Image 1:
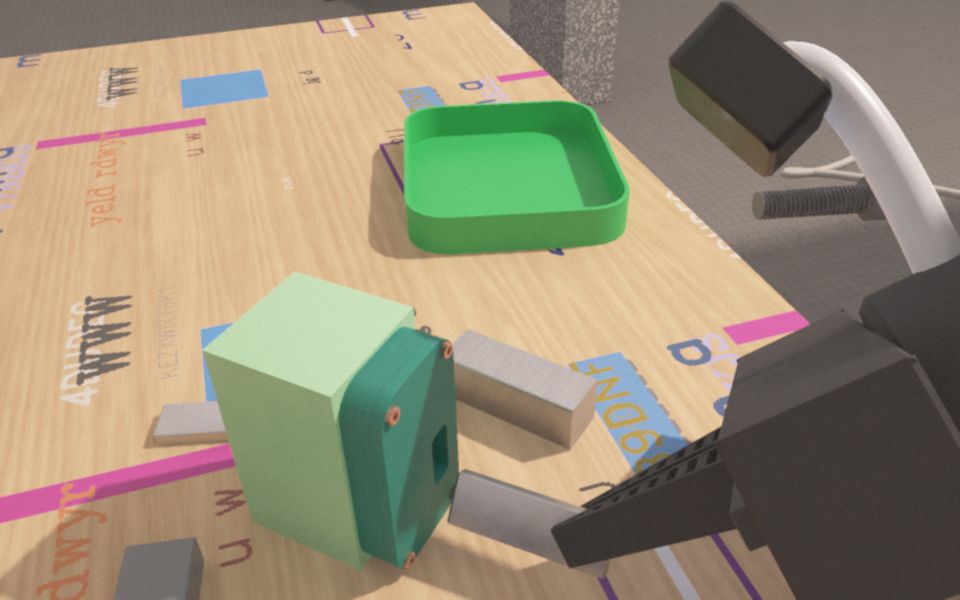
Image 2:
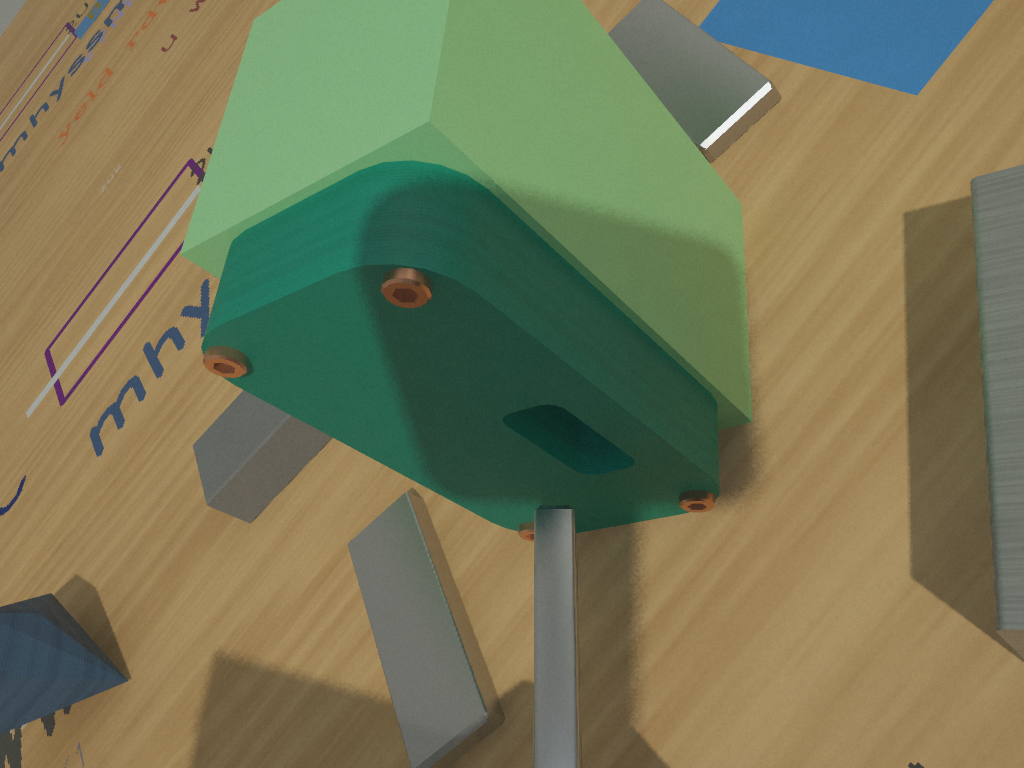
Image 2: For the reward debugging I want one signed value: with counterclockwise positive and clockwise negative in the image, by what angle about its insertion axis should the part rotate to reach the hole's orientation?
32.4°

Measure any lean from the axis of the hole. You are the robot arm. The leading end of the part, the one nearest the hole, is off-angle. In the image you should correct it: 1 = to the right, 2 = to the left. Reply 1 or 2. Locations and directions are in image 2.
1

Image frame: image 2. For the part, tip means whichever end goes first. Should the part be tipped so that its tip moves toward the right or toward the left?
Its tip should move toward the right.

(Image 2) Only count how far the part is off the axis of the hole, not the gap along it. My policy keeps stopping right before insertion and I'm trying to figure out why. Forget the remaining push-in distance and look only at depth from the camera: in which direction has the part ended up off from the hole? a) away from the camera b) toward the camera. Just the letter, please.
a

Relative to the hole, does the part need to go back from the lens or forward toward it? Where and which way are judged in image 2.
Forward toward the lens, 10.8 mm.

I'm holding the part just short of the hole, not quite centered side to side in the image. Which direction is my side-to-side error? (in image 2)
Leftward.
